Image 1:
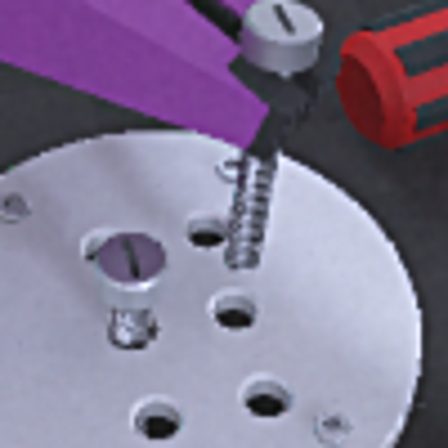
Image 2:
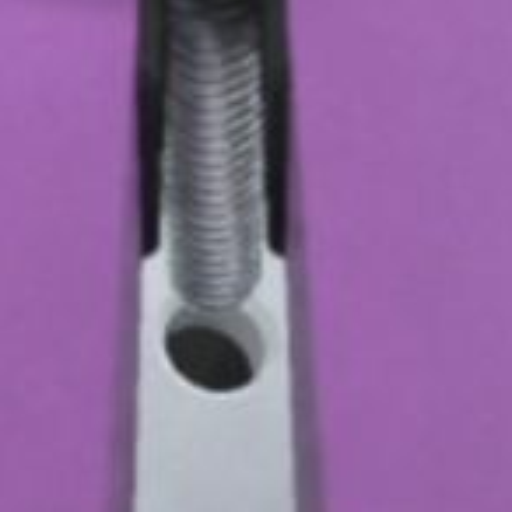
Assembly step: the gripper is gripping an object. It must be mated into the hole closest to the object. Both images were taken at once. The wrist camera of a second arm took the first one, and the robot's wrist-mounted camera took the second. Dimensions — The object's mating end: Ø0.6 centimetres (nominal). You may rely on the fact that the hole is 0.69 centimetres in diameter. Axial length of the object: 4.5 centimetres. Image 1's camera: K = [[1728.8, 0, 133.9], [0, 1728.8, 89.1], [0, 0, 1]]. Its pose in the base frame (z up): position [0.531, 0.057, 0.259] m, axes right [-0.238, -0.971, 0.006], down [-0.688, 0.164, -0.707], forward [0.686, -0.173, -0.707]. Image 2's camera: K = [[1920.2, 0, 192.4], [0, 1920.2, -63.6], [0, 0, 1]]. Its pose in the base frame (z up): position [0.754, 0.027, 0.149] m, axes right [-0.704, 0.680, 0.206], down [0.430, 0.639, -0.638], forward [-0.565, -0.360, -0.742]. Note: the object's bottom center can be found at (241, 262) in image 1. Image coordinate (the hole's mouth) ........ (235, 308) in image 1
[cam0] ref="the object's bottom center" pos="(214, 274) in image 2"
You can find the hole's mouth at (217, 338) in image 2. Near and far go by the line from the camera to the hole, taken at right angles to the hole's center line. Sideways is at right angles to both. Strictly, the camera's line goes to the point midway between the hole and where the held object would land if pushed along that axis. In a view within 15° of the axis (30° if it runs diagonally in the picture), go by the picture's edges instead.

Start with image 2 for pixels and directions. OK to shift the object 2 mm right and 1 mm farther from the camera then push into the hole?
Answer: No. Swing the object's upper end 11 deg right and 5 deg farther from the camera, pivoting on its bottom. Then make that move, and guide it straight in.
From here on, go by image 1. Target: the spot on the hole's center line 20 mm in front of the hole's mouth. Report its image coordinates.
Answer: (241, 226)
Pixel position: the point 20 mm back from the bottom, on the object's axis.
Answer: (258, 159)
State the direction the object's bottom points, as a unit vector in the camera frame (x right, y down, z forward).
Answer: [-0.10, 0.83, 0.55]
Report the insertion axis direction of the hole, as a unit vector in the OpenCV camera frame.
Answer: [-0.01, 0.71, 0.71]
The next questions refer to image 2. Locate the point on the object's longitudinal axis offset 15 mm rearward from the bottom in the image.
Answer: (213, 139)
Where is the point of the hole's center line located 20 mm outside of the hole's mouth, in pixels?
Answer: (292, 172)
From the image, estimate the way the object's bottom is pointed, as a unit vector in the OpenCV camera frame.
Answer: [0.01, 0.64, 0.77]
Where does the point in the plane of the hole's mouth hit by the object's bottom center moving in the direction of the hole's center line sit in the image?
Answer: (185, 343)
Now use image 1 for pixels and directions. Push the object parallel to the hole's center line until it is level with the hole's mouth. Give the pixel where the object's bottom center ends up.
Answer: (238, 297)
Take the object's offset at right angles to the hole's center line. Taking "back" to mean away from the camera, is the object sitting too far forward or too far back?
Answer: too far back
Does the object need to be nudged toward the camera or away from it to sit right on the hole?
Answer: Toward it
